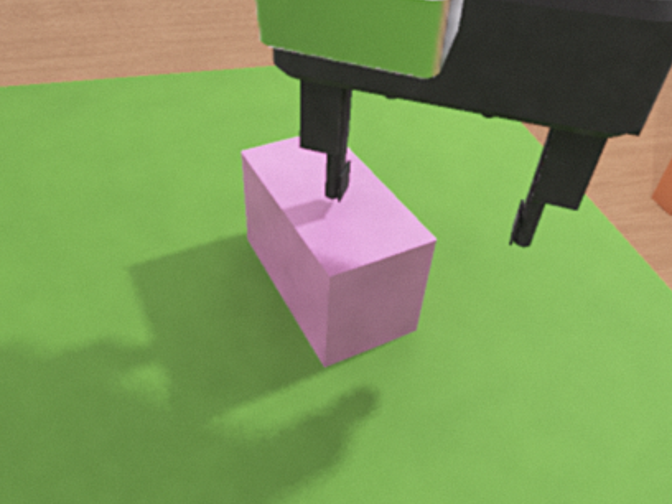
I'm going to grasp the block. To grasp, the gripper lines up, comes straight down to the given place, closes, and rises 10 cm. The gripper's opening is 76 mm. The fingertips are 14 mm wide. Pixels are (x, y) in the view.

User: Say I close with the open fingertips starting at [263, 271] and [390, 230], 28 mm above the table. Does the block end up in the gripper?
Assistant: Yes
